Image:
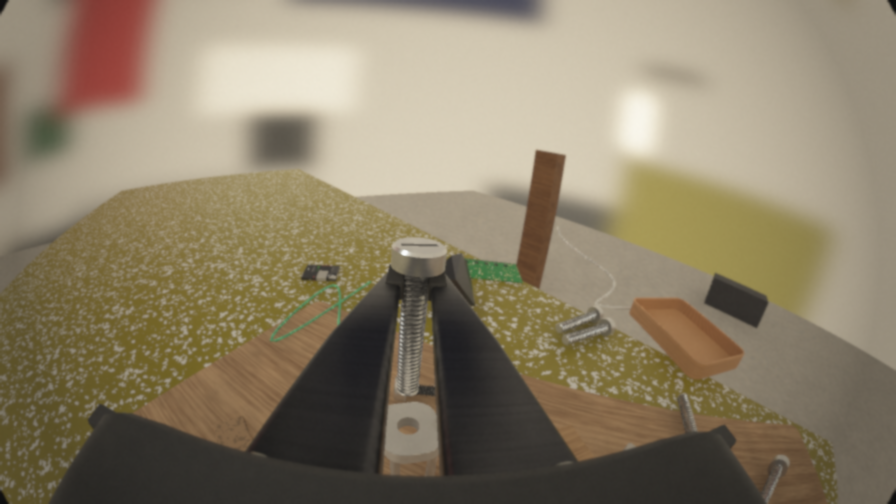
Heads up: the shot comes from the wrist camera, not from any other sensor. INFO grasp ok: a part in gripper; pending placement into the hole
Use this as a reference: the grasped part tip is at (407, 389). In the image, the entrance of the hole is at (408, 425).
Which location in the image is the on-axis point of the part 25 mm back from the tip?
(410, 345)

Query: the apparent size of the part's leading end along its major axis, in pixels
21

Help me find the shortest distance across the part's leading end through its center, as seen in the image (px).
15

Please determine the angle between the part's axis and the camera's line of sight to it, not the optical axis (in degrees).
45

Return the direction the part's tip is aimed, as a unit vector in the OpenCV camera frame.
[-0.12, 0.94, 0.33]

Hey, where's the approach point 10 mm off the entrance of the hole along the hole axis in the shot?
(408, 413)

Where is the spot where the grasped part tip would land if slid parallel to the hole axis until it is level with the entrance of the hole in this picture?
(406, 422)

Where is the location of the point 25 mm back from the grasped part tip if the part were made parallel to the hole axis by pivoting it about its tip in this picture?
(409, 346)

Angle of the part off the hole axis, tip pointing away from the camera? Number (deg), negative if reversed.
-1

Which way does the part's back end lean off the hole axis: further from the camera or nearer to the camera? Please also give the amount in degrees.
1° further

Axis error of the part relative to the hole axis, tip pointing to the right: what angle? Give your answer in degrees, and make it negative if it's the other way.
-1

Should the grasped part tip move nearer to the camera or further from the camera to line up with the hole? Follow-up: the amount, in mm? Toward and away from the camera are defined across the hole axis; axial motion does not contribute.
2 mm nearer

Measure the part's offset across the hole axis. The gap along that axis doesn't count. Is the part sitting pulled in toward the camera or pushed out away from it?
Pushed out away from the camera, 2 mm.
